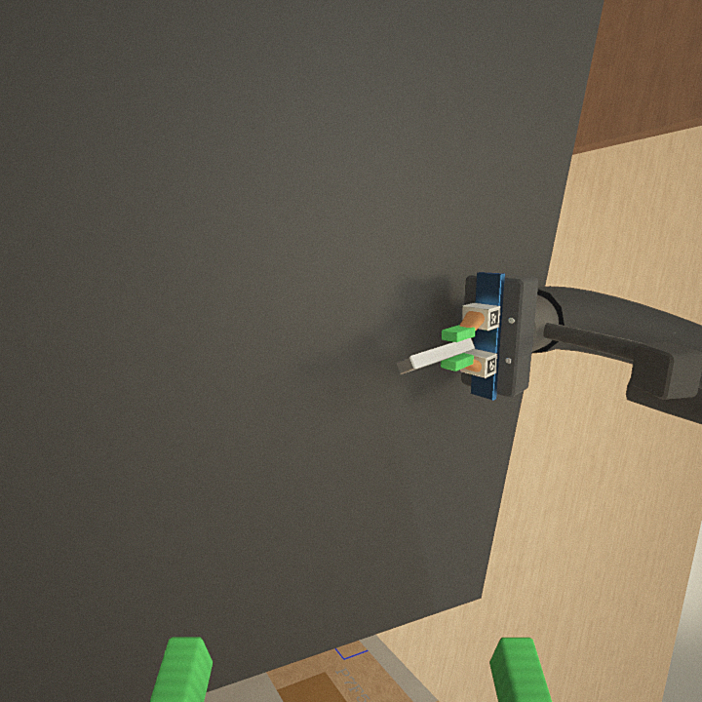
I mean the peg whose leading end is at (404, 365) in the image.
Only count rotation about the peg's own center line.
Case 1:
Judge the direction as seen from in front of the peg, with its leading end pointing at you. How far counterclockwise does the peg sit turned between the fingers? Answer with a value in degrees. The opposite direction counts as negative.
29
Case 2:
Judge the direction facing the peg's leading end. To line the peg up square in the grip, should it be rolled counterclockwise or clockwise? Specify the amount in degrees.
clockwise, 29°
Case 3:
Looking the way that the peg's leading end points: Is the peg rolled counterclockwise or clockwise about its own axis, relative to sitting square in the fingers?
clockwise
